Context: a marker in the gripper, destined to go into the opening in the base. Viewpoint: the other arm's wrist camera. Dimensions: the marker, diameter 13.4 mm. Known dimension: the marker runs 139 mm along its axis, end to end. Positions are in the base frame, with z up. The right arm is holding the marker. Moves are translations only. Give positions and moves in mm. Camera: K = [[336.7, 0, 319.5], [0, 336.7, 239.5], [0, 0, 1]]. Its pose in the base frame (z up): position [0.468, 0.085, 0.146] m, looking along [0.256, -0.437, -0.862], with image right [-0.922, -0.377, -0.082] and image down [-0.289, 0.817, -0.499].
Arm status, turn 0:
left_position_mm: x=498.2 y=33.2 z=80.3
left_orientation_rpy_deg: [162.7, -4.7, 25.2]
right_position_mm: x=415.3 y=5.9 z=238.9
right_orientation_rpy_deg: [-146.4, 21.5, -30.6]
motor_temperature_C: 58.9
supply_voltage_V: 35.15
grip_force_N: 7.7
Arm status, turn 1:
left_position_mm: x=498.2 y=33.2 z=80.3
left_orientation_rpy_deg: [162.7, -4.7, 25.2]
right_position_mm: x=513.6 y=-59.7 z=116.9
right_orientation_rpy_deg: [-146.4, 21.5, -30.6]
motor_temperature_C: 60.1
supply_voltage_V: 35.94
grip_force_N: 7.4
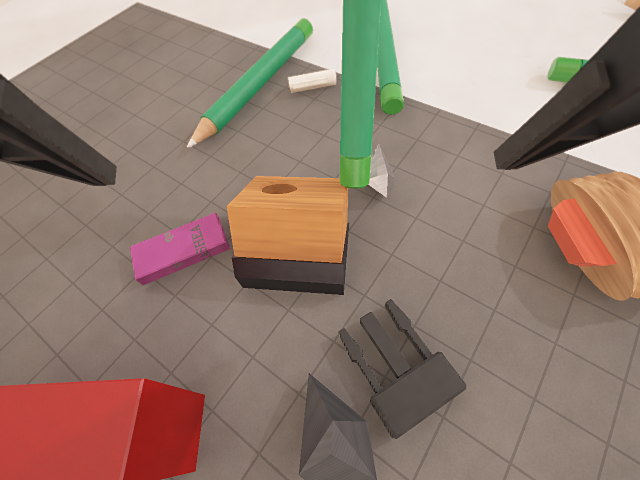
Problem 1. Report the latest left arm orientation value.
[162.7, -4.7, 25.2]
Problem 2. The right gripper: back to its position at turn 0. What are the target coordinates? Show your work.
Now at x=513.6 y=-59.7 z=116.9
Move by x=-98.3 y=65.6 z=122.0
x: 513.6 - 98.3 = 415.3
y: -59.7 + 65.6 = 5.9
z: 116.9 + 122.0 = 238.9
Final answer: x=415.3 y=5.9 z=238.9
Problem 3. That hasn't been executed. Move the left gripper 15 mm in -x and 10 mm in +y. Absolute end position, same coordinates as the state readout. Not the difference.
x=483.2 y=43.2 z=80.3
